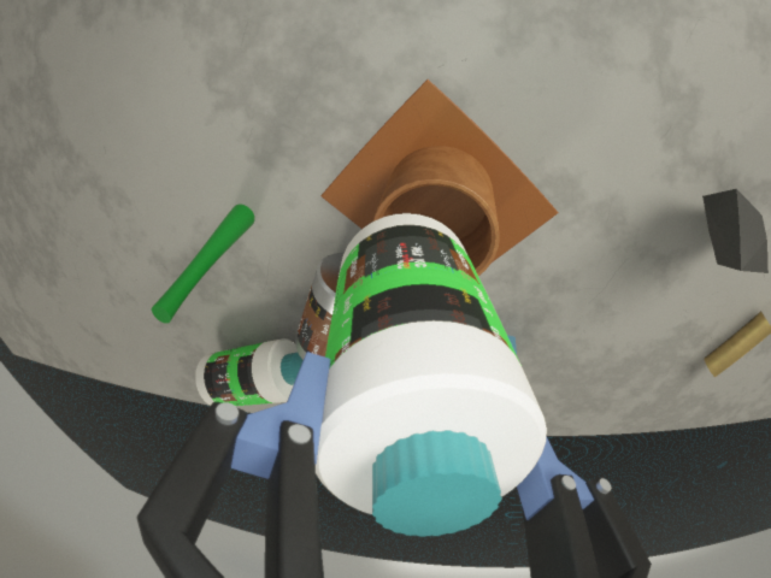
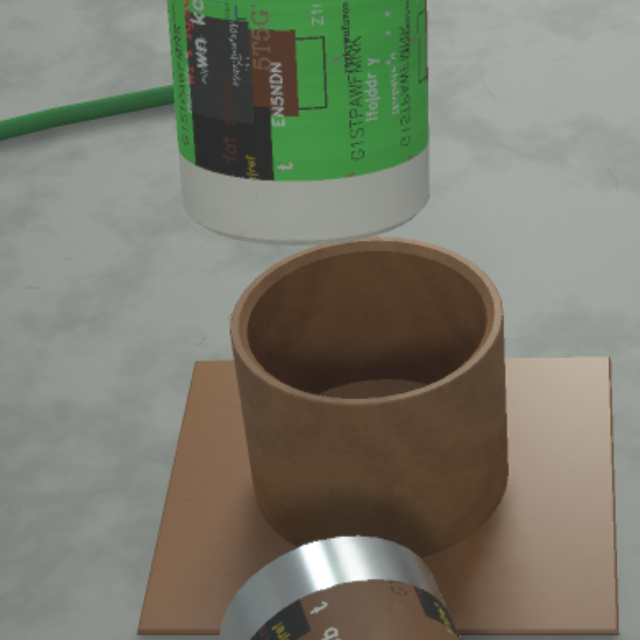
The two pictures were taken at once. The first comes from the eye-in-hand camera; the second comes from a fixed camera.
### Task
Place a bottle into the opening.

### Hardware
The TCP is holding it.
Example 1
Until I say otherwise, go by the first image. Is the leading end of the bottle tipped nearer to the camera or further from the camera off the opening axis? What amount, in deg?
further, 12°
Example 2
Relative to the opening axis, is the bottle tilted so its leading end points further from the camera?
yes
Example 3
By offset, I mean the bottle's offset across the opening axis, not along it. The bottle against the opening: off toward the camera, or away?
toward the camera
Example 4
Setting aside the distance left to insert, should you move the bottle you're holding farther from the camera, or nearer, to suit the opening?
Farther
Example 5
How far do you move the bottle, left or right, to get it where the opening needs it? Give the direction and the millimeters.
12.3 mm right
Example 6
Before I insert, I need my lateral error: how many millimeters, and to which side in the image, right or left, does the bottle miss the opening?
12.3 mm, left
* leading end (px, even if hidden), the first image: (404, 273)
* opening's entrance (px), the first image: (435, 239)
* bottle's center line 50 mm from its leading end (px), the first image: (413, 335)
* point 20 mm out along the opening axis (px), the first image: (432, 259)
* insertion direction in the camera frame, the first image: [0.16, -0.62, 0.77]
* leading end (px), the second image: (306, 204)
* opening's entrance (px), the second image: (366, 316)
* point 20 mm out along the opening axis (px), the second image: (360, 253)
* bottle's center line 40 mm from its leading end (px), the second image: (299, 42)
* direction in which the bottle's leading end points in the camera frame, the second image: [0.01, 0.88, 0.47]
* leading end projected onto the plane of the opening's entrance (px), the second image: (320, 329)
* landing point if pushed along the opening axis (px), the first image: (413, 231)
